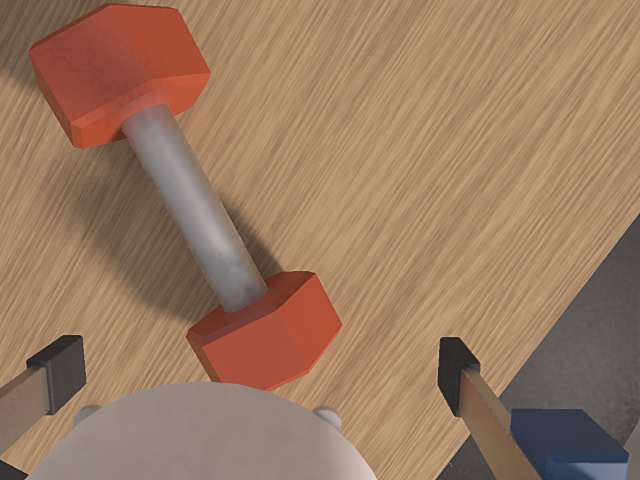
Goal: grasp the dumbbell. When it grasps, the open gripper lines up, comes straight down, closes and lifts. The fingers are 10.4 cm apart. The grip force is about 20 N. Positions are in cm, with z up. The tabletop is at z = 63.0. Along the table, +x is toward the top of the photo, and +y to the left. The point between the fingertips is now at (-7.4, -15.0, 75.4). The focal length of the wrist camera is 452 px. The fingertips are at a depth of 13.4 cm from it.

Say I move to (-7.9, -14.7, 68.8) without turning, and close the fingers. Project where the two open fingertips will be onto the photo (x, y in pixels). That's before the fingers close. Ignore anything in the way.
(155, 303) and (391, 305)

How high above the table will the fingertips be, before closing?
5.8 cm

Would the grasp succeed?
No
